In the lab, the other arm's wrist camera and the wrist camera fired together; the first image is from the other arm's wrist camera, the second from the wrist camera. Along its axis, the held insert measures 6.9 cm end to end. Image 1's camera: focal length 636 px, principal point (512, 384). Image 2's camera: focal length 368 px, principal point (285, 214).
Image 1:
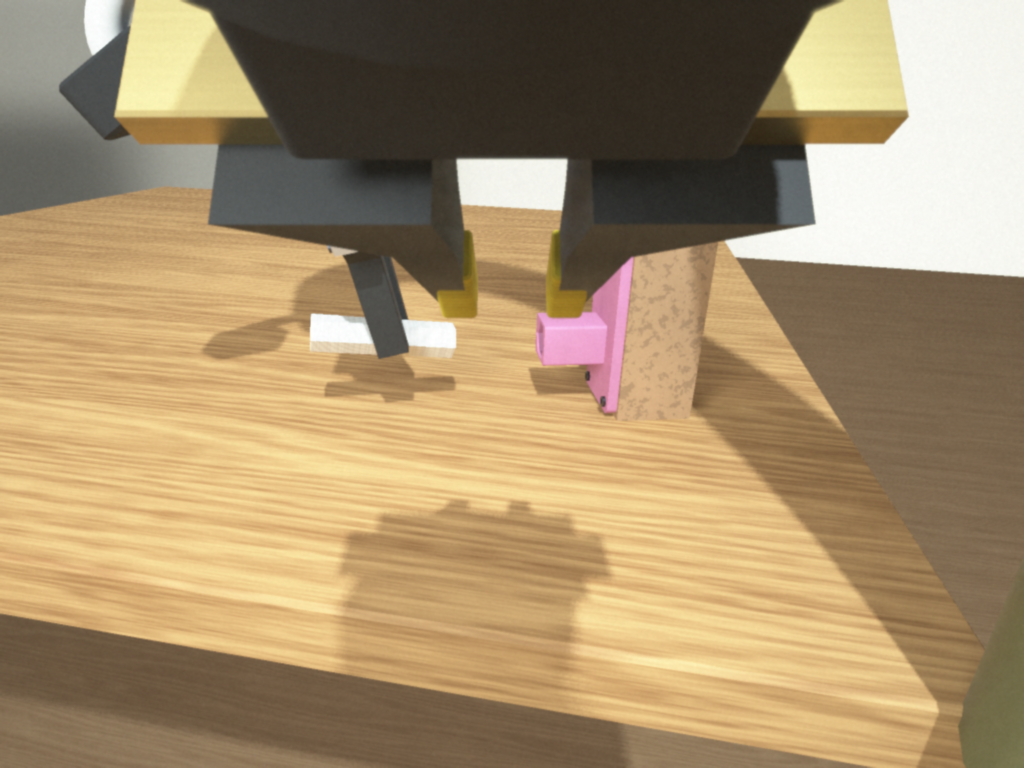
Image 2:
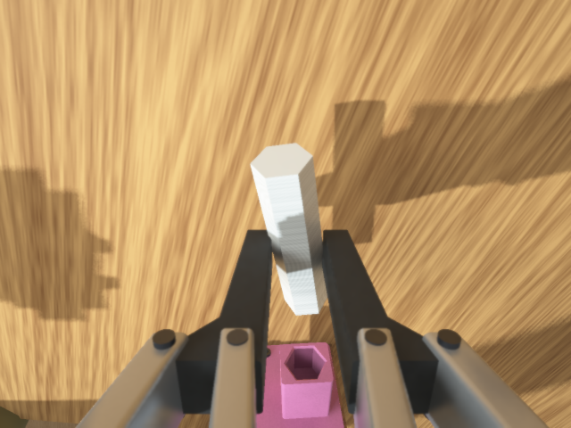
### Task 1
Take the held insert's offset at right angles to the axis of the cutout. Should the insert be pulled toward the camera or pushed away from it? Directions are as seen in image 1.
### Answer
pushed
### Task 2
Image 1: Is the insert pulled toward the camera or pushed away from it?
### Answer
pulled
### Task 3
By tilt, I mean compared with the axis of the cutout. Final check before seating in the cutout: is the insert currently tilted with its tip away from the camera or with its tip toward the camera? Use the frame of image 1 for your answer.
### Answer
It is tilted with its tip 10° away from the camera.
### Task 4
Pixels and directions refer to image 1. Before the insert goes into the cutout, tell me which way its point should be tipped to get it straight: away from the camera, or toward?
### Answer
Toward
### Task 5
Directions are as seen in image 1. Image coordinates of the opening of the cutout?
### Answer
(540, 339)
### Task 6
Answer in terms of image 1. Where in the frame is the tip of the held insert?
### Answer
(451, 340)
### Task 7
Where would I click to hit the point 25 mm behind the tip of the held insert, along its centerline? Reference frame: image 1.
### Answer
(403, 337)
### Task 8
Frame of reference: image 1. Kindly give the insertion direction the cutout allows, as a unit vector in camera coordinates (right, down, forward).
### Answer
[0.99, -0.03, 0.14]
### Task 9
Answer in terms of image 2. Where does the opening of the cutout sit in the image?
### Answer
(305, 362)
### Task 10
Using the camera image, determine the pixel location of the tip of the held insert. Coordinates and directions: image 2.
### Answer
(306, 297)
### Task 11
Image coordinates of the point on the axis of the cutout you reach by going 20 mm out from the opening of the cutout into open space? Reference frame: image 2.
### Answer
(306, 336)
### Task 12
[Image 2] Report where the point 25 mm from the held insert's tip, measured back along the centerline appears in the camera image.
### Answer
(299, 259)
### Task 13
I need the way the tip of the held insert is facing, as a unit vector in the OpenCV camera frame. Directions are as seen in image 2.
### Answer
[0.14, 0.72, 0.68]
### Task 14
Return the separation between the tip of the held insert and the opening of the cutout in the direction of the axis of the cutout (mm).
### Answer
46.3
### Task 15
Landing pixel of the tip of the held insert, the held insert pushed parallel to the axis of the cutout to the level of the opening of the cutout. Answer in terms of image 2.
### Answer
(303, 363)
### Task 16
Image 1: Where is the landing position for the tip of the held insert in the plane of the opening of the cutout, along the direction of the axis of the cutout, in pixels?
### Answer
(540, 338)
